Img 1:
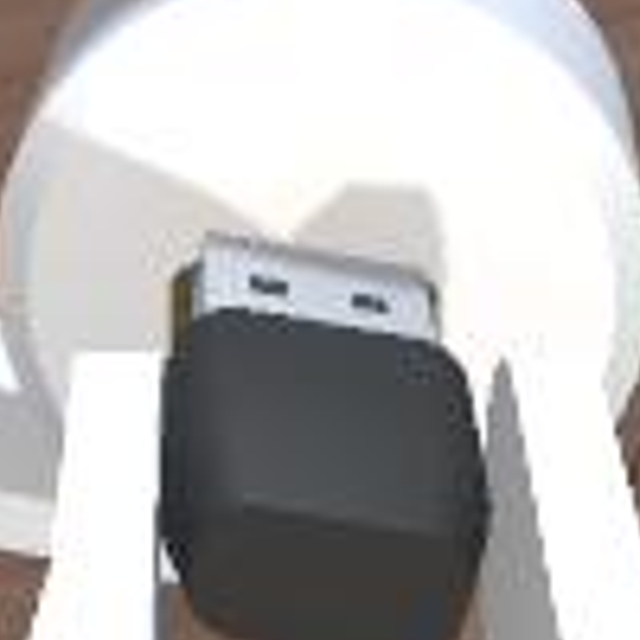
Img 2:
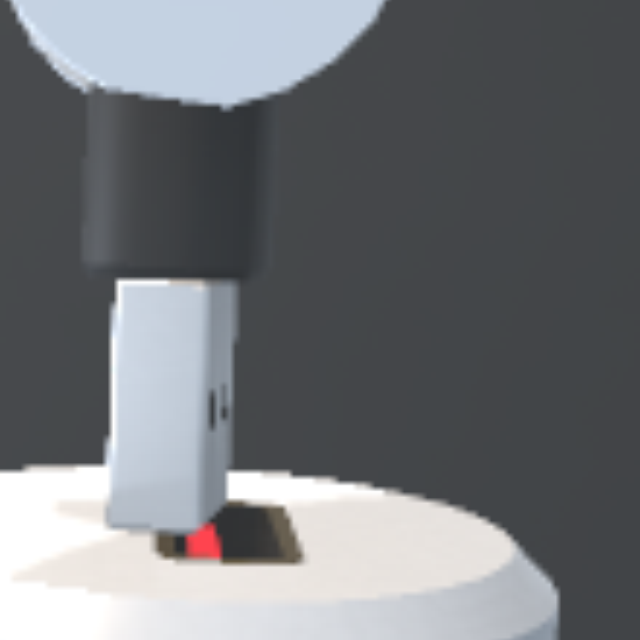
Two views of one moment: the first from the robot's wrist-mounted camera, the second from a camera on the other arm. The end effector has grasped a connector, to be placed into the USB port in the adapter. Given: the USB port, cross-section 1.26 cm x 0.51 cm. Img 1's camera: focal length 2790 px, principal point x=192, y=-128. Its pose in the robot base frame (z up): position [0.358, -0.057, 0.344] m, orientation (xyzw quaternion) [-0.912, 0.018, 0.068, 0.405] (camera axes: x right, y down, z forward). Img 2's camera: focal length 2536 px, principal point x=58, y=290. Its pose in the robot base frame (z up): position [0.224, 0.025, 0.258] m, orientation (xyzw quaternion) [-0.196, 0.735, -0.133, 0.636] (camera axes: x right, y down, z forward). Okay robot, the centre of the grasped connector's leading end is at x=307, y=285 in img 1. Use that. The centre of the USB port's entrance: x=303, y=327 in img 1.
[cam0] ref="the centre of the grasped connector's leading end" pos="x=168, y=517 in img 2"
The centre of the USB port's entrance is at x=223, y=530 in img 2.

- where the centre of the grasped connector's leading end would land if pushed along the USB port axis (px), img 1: x=307, y=281
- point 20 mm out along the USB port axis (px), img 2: x=242, y=126
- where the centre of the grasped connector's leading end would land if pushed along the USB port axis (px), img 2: x=167, y=527
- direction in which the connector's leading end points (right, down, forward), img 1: [0.01, -0.30, 0.95]
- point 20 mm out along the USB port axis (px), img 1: x=286, y=517
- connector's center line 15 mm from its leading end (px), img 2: x=181, y=214
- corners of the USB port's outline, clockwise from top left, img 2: x=168, y=503, x=266, y=507, x=285, y=560, x=176, y=556
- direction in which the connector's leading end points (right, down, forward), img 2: [-0.04, 1.00, 0.04]
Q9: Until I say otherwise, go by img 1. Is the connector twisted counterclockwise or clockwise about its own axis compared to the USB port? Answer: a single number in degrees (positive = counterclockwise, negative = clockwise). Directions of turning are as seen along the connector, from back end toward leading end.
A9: -9.8
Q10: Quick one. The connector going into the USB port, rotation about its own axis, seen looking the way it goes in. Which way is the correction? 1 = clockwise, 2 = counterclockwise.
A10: 2
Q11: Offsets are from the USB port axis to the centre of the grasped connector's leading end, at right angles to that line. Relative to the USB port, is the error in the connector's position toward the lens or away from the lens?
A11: Toward the lens
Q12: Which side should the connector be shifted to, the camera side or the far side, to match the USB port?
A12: The far side, 3 mm.
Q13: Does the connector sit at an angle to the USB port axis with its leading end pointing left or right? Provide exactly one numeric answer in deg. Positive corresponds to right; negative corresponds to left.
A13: -4.1
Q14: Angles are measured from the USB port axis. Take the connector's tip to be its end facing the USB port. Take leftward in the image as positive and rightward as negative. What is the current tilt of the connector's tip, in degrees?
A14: 4.1°
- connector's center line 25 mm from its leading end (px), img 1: x=325, y=530
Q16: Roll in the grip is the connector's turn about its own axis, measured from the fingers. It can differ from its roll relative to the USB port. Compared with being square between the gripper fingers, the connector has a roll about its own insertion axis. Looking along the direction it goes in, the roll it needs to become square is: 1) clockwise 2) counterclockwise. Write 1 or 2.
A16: 2
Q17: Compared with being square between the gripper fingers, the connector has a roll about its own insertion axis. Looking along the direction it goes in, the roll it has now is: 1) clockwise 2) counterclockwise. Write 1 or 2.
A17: 1
